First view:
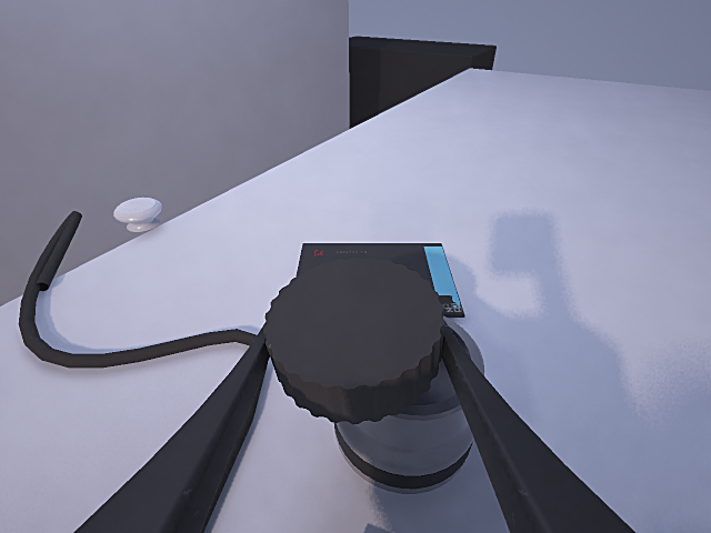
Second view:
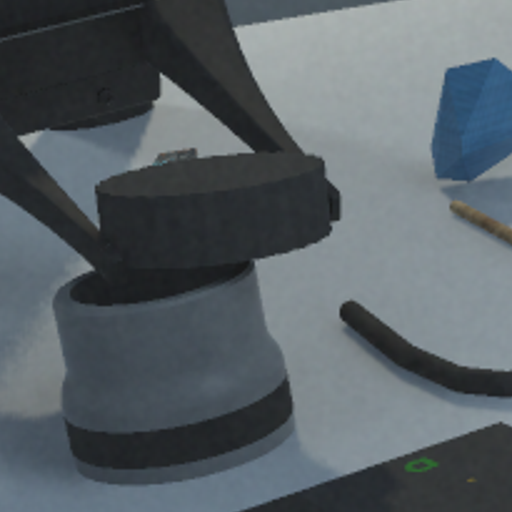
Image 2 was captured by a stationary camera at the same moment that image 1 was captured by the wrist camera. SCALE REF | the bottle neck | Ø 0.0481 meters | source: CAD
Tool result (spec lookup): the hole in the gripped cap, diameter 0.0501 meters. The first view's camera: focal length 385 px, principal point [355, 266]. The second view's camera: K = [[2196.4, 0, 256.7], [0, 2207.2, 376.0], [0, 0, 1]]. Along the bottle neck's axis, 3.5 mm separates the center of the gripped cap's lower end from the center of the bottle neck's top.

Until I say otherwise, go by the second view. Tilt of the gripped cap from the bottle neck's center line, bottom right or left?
left

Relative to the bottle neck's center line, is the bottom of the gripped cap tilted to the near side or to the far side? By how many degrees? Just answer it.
3° to the near side

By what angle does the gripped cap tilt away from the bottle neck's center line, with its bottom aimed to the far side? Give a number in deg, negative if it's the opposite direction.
-3

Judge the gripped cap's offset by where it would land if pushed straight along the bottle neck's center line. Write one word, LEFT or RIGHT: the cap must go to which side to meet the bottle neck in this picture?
LEFT

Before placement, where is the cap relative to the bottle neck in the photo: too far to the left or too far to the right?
It's too far to the right.

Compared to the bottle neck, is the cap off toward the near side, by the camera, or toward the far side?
Toward the far side, 7 mm.

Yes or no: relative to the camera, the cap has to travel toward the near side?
Yes

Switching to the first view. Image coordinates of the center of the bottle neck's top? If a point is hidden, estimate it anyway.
[410, 353]

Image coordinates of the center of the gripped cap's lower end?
[357, 347]

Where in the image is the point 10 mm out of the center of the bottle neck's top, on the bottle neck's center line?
[413, 332]

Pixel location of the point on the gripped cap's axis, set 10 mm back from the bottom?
[354, 325]

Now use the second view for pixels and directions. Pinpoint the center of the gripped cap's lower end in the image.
[217, 242]

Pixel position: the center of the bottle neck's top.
[152, 278]

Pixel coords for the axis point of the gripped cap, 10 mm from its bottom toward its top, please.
[212, 200]

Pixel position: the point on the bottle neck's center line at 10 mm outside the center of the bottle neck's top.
[144, 236]

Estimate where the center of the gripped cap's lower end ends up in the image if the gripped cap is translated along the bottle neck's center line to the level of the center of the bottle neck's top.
[220, 257]

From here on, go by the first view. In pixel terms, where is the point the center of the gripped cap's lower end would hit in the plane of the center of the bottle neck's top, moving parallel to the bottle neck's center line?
[357, 354]

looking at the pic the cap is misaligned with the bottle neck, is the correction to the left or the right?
to the right

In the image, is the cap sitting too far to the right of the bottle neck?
No
